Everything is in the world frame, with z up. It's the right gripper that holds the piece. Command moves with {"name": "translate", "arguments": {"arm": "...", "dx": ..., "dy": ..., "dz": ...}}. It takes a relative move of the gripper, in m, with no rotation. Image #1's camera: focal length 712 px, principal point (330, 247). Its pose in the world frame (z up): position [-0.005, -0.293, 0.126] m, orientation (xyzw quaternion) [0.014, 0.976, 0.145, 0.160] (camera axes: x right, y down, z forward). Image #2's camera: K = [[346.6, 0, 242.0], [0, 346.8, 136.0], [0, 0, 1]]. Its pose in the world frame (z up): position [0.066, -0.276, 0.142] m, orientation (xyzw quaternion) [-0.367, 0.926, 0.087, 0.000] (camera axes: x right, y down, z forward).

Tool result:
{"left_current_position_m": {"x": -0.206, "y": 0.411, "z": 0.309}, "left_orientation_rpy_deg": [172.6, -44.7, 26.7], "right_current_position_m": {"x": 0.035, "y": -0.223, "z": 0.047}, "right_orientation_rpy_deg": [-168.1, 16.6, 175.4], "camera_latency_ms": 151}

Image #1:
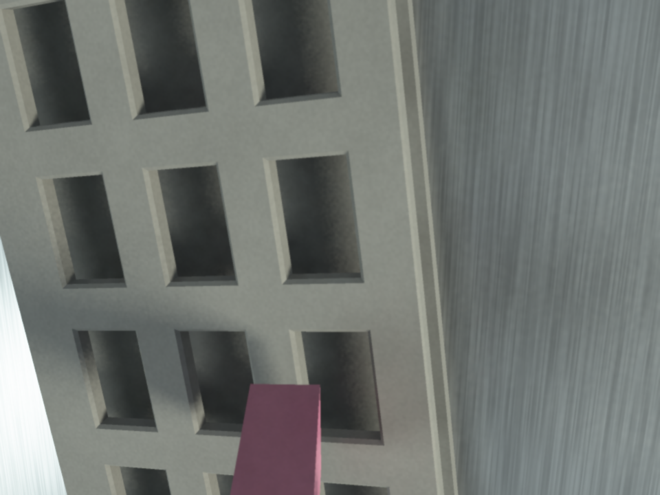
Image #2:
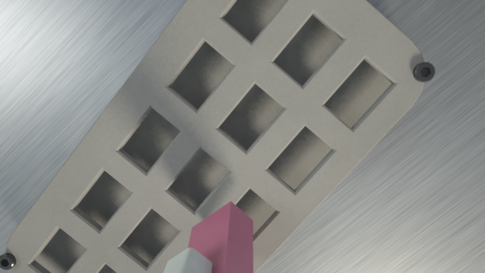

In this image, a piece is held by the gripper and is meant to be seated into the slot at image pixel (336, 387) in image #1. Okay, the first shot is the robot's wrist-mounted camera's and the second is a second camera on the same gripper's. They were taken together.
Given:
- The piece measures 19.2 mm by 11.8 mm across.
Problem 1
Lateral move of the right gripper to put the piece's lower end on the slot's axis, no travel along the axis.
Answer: {"name": "translate", "arguments": {"arm": "right", "dx": -0.007, "dy": -0.004, "dz": 0.000}}
